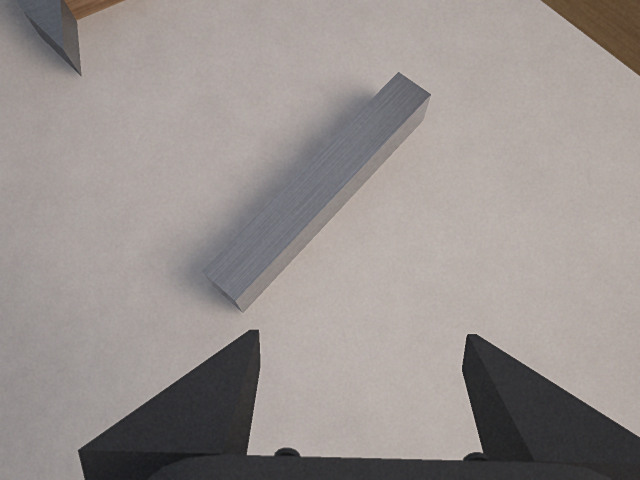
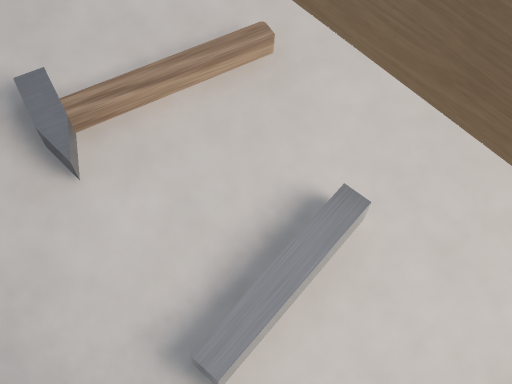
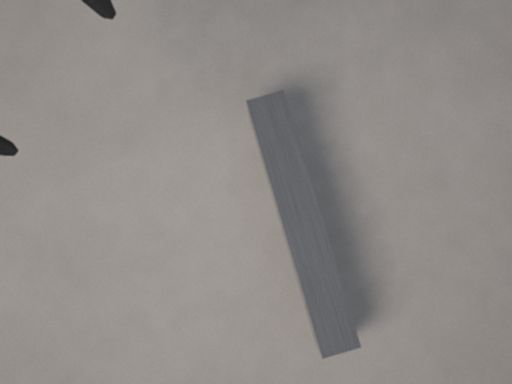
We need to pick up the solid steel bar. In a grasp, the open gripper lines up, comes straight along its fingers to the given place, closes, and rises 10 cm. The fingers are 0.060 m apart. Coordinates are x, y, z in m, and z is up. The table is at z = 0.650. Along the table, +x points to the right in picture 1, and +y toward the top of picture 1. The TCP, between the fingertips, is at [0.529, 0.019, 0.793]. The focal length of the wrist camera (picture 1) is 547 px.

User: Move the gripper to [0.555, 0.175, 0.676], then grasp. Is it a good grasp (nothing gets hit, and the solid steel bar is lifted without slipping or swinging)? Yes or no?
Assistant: No

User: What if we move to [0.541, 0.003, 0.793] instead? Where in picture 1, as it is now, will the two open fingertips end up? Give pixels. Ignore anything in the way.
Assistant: [299, 403] and [511, 408]

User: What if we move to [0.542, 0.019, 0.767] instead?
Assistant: [306, 359] and [483, 363]
